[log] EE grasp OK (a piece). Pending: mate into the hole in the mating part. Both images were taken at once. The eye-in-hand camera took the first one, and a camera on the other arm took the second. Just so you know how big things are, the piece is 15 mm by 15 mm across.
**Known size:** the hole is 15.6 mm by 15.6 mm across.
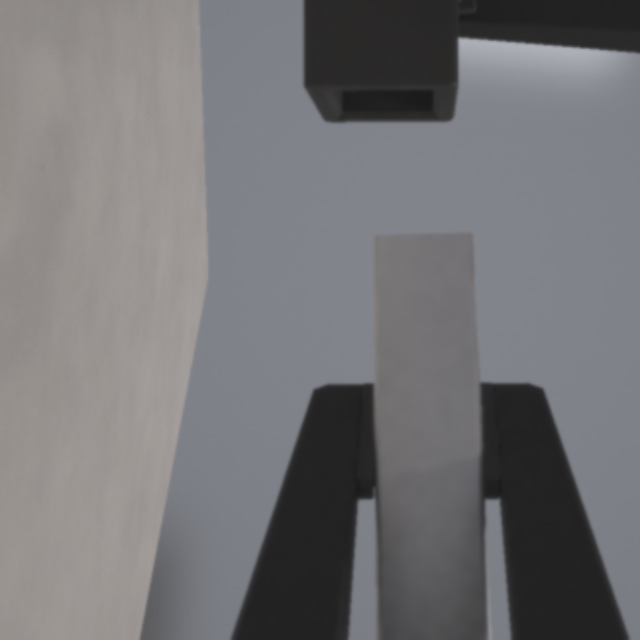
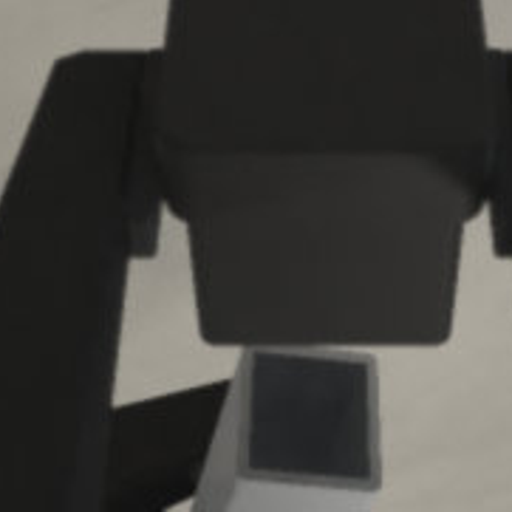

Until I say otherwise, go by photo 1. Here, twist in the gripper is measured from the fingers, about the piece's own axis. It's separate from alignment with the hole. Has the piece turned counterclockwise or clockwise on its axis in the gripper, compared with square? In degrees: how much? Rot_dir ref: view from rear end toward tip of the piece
0.1 degrees counterclockwise
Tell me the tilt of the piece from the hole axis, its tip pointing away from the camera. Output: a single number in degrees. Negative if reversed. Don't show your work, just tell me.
11.9
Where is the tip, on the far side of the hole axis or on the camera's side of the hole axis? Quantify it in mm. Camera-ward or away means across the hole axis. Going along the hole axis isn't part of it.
1.8 mm to the camera's side
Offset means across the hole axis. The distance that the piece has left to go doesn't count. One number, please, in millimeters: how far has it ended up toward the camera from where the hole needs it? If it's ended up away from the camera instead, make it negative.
+1.8 mm
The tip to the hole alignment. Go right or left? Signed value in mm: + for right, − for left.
-6.1
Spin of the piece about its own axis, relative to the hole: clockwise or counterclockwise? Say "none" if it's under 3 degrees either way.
none
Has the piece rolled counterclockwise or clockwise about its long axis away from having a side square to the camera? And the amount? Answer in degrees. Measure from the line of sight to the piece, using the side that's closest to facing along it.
0.1 degrees counterclockwise
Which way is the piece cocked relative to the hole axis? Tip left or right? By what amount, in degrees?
0.8 degrees left
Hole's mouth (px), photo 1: [385, 105]
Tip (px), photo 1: [423, 247]
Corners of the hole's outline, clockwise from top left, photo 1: [330, 92], [433, 91], [433, 117], [342, 117]
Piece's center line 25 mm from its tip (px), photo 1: [427, 409]
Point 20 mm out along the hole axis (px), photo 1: [385, 229]
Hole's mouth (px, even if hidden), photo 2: [325, 236]
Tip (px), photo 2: [310, 413]
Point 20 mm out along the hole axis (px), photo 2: [325, 342]
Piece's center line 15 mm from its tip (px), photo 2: [283, 479]
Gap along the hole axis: 23.1 mm
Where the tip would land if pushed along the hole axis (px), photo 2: [308, 294]
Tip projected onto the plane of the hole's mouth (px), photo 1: [423, 102]
